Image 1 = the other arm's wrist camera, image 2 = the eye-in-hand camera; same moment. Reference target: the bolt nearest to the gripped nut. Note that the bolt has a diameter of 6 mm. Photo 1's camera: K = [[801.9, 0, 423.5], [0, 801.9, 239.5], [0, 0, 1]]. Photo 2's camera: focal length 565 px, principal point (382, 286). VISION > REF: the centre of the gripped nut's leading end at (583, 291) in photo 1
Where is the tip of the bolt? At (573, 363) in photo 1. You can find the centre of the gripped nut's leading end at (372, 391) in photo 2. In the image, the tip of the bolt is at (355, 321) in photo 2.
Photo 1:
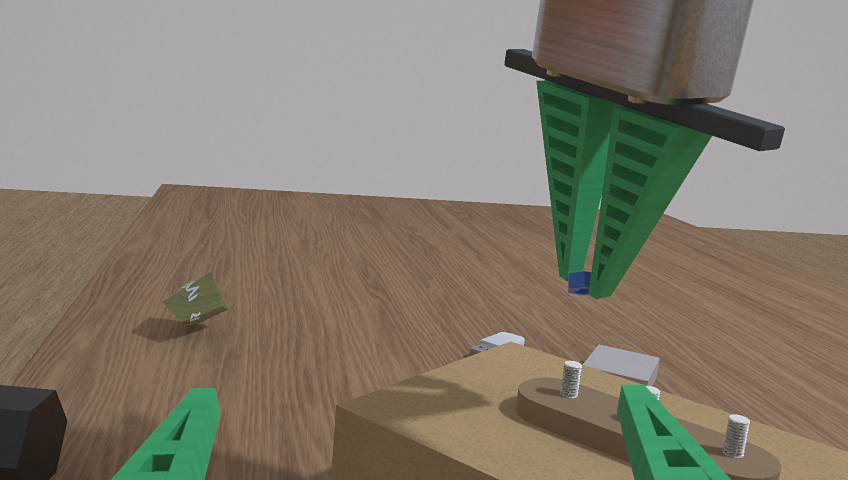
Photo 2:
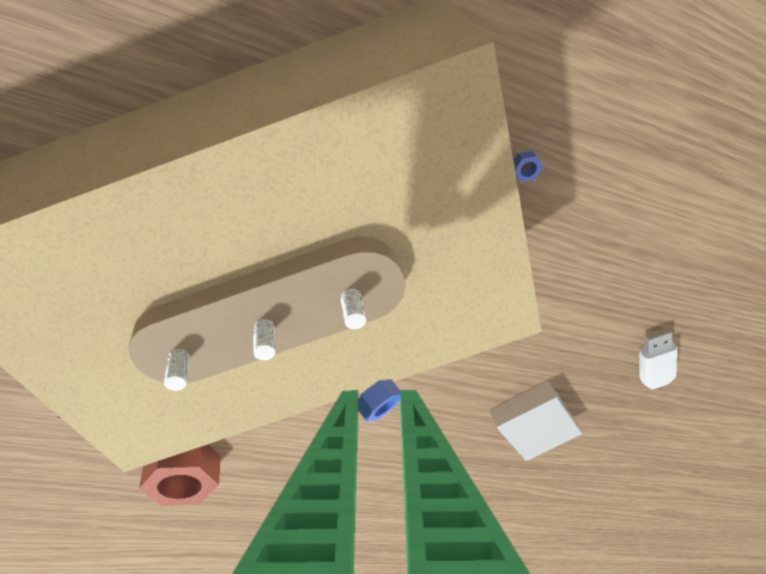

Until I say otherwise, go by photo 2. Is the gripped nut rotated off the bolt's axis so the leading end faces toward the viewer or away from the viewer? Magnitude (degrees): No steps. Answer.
toward, 20°

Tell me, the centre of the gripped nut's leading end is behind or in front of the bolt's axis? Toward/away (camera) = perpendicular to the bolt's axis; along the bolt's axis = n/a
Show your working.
Photo 2: leading end at (372, 391), bolt at (355, 321)
Photo 1: leading end at (583, 291), bolt at (573, 363)
Let g be the gap along the axis, d the offset away from photo 2's camera, and s the offset to the right in photo 2
s ≈ 0.8 mm
In photo 2 it looks 17.6 mm out along the axis: 0.68 g + 0.73 d = 17.6
In photo 1 it looks 23.6 mm out along the axis: 0.94 g + 0.26 d + 0.2 s = 23.6
Solving: g = 24.6 mm, d = 1.2 mm
=> behind

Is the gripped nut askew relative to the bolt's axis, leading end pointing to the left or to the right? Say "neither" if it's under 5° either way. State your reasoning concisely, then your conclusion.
Leading end at (372, 391)
10 mm back along its center line: (397, 424)
If it were straight, that would be at (379, 424)
The difference has a component of 17.6 px to the right
At about 4.27 px/mm, that's 17.6 / 4.27 = 4.1 mm
Its tail end leans asin(4.1 / 10) = 24° that way, so its leading end points to the left
=> left
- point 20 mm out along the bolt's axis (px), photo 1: (581, 305)
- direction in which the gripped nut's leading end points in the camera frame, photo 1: [-0.05, 0.94, -0.33]
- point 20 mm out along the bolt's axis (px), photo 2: (366, 375)
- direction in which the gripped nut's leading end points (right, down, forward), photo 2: [-0.58, -0.69, 0.43]
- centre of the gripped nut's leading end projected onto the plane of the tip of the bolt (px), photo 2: (359, 324)
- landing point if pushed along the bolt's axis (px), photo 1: (573, 362)
